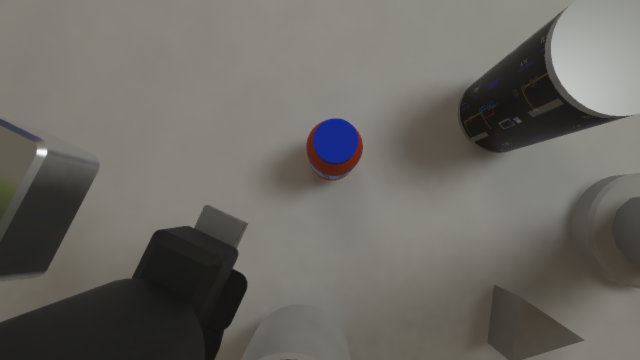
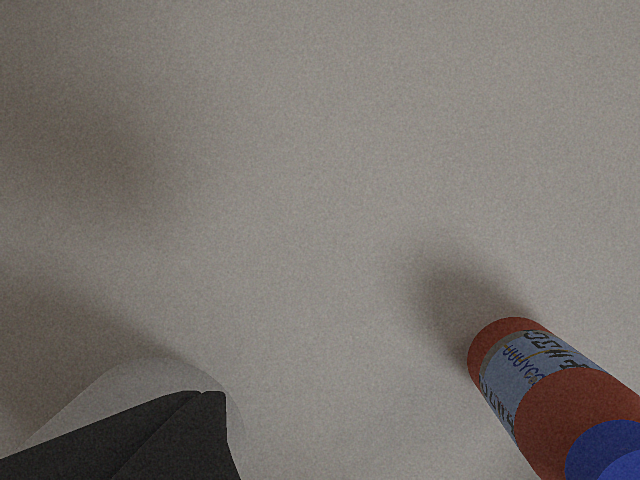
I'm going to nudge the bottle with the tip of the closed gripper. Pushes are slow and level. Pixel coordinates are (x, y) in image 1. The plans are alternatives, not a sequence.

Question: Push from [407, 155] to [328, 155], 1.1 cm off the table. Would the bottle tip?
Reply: No.

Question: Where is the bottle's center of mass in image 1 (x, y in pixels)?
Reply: [333, 151]

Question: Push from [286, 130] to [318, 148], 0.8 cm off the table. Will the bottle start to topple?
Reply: No

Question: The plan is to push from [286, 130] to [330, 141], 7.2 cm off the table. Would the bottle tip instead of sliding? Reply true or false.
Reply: true

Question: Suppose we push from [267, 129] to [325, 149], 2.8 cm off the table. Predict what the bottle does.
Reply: It slides along, and stays upright.
